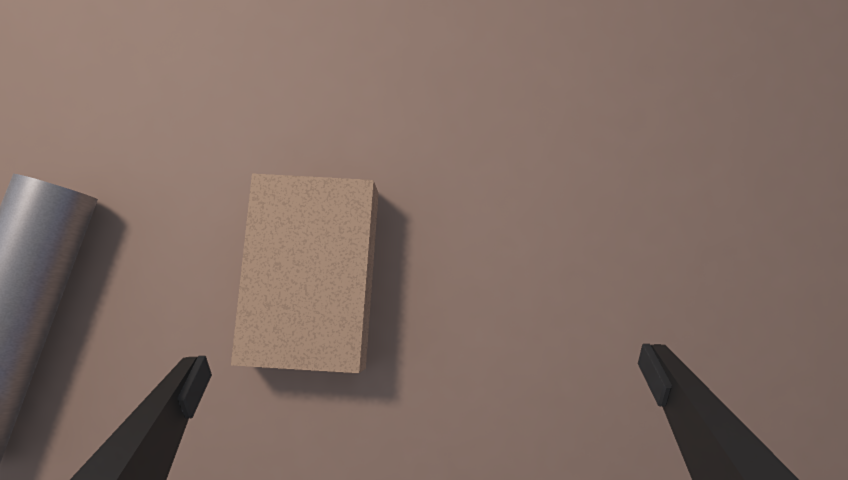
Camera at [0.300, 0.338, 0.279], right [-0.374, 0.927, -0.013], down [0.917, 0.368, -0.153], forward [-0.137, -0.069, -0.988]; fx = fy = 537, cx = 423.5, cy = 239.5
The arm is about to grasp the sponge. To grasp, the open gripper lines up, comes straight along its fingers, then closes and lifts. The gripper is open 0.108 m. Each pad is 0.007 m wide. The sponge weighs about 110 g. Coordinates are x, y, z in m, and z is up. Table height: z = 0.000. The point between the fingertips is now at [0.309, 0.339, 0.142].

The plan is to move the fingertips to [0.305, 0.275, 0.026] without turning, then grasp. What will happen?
It's held firmly, and lifts cleanly.

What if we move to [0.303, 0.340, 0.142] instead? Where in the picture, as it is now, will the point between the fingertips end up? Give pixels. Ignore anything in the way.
[433, 339]

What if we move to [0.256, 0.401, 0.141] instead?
[722, 259]

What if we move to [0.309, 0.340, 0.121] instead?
[428, 355]

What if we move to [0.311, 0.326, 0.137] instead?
[373, 348]

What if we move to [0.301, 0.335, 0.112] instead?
[422, 325]

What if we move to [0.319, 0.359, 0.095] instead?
[469, 400]

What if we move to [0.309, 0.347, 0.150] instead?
[453, 373]
